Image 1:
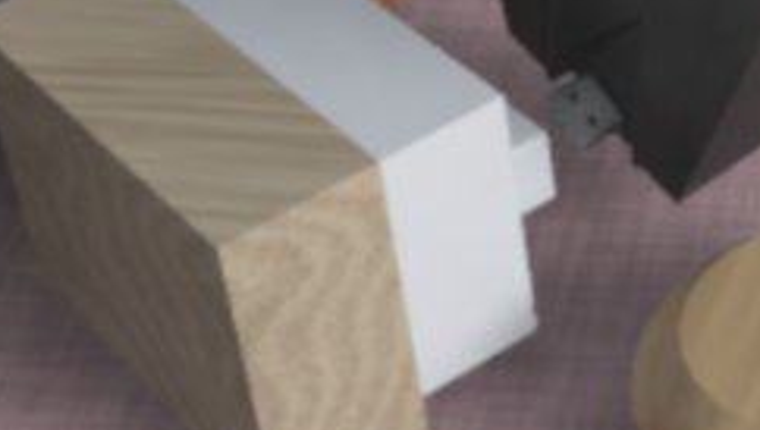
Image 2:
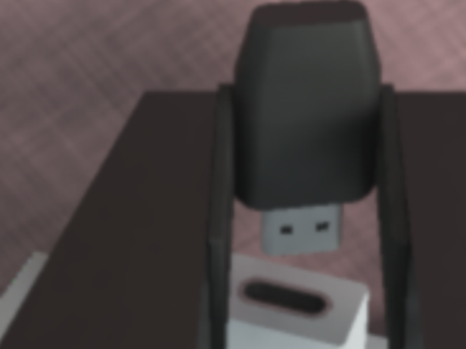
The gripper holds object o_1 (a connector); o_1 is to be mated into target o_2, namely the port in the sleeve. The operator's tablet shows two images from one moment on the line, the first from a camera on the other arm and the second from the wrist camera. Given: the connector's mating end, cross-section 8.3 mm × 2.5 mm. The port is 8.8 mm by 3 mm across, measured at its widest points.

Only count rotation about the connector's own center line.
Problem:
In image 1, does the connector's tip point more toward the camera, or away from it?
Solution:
Toward
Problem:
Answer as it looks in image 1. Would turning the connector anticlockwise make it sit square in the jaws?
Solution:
Yes
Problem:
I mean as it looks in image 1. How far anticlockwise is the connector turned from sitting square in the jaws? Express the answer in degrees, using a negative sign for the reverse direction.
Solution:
-10
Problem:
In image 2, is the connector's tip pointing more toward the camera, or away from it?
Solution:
Away
